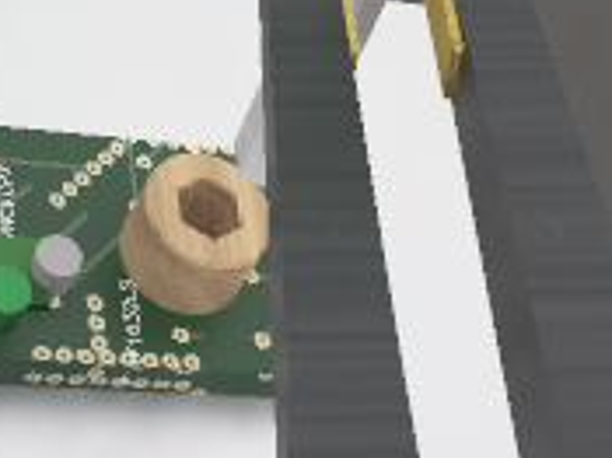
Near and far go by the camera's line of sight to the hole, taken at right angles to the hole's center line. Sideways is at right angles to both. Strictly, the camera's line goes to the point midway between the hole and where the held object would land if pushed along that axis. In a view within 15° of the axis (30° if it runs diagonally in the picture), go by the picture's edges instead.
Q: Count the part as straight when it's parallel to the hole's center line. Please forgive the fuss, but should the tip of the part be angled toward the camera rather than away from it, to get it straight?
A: Yes

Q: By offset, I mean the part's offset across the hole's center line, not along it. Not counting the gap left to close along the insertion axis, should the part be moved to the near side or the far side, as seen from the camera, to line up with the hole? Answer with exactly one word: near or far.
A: far
